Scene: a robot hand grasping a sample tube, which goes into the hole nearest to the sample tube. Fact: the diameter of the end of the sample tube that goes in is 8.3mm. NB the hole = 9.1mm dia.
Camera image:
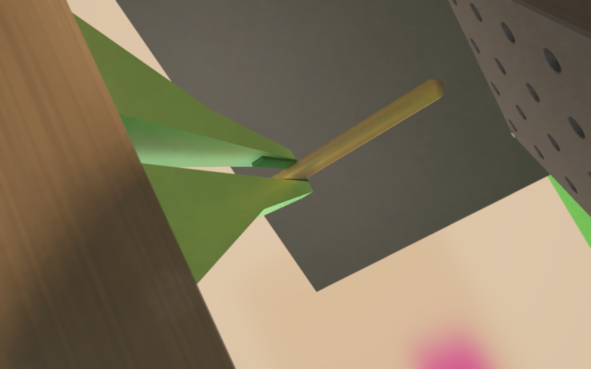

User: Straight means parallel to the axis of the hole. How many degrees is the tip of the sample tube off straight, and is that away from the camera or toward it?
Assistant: 2°, away from the camera
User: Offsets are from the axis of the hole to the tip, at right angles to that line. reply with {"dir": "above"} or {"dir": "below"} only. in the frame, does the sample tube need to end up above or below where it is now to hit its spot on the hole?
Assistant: {"dir": "above"}
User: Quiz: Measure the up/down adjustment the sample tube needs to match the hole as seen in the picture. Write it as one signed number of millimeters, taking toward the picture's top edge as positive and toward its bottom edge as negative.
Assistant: +3 mm
